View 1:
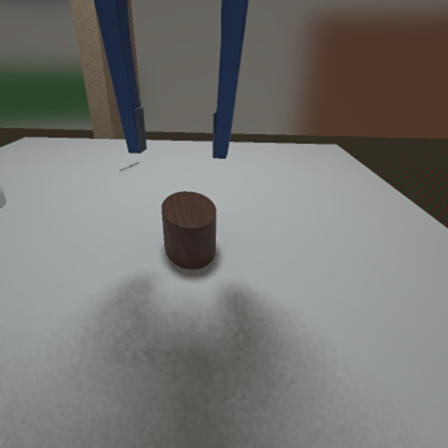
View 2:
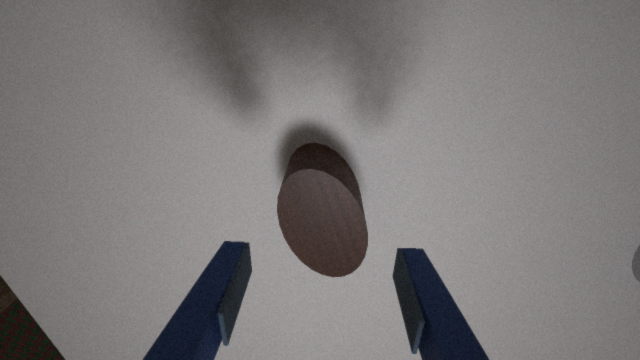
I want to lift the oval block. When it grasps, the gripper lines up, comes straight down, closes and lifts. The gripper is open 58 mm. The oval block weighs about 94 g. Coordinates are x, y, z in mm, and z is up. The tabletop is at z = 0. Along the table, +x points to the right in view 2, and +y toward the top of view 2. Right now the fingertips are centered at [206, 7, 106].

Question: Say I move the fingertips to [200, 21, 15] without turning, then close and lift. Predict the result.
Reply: It slips out as the fingers close.

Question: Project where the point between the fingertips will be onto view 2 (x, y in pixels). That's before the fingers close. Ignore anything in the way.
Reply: [317, 147]

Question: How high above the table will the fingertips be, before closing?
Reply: 15 mm

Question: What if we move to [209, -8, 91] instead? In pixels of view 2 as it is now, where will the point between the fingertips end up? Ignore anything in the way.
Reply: [330, 262]

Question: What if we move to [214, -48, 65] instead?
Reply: [336, 283]
